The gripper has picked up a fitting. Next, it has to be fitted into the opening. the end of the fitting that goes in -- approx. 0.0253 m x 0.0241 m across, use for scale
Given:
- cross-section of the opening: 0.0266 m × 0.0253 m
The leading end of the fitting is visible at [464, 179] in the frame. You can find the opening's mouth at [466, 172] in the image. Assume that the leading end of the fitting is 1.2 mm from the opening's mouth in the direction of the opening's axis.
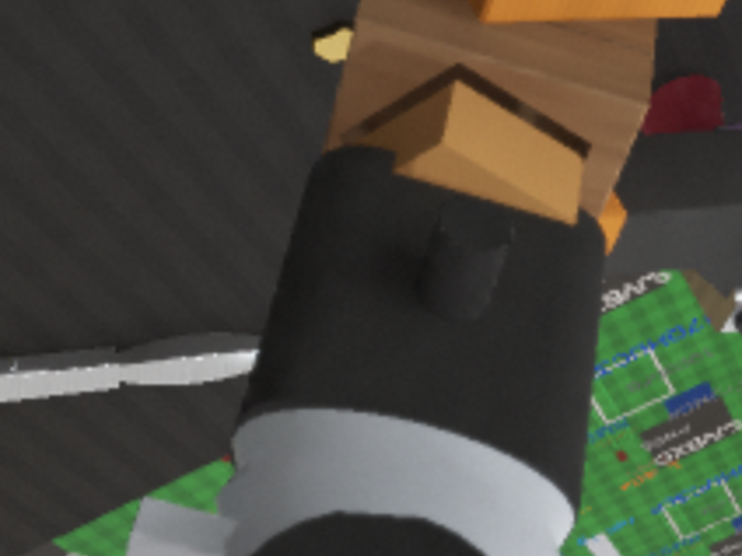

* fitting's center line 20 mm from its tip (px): [438, 311]
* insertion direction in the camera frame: [0.13, -0.75, 0.65]
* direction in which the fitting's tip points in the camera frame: [0.13, -0.75, 0.64]
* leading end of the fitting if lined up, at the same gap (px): [464, 179]
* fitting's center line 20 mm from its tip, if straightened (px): [438, 311]
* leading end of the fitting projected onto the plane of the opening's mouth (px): [466, 172]

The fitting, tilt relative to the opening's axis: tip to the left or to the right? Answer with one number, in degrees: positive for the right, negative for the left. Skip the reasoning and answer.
0

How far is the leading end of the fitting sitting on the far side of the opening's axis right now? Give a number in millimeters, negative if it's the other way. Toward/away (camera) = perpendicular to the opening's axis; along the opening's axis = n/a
0

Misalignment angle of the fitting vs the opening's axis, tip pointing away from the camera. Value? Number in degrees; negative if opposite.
0
